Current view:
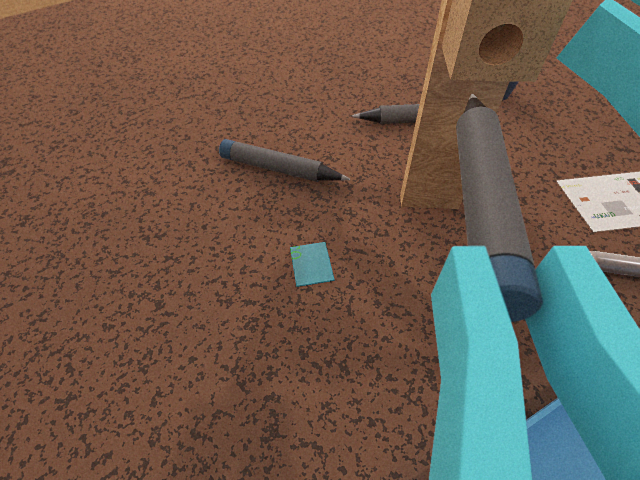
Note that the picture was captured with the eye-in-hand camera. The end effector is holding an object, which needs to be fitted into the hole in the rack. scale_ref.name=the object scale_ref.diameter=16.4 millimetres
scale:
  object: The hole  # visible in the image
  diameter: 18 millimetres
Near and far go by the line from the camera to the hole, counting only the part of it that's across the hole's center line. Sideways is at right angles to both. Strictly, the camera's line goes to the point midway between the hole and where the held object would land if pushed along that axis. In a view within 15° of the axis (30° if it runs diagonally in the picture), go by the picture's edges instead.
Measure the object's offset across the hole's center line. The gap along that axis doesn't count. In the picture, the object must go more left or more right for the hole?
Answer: More right
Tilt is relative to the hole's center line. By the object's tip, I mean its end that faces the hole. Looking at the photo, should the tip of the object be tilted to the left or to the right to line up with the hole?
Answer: To the left.
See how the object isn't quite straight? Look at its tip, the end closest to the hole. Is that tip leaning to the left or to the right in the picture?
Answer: Right
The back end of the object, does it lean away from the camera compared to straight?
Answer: No
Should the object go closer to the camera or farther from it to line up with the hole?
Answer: Closer
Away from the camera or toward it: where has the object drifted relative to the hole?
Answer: Away from it
